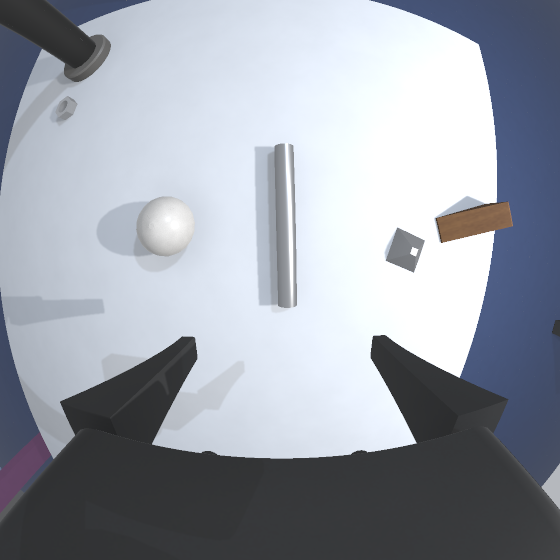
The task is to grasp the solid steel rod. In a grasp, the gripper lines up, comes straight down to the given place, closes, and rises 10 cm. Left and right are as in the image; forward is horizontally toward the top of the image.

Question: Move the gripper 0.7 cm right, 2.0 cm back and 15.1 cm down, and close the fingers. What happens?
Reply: It swings in the fingers, since they grip too far from its center of mass.

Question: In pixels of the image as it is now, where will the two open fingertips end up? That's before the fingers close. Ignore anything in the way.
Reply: (246, 307) and (332, 306)

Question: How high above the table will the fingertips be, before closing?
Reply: 0.9 cm
